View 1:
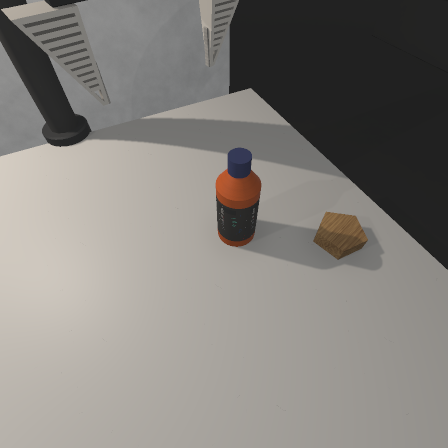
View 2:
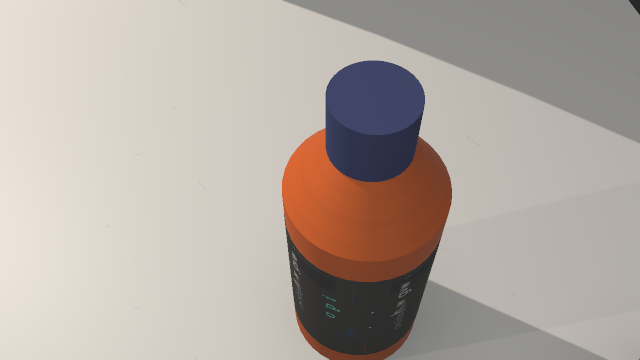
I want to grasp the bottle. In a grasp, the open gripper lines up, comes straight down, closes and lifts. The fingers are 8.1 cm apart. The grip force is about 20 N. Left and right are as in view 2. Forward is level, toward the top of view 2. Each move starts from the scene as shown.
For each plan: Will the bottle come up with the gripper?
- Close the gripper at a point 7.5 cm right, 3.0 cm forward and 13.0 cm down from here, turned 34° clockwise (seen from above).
Yes
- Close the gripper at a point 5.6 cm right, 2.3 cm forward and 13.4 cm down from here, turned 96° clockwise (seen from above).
No
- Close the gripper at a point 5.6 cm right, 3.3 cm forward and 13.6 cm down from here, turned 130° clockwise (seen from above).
No
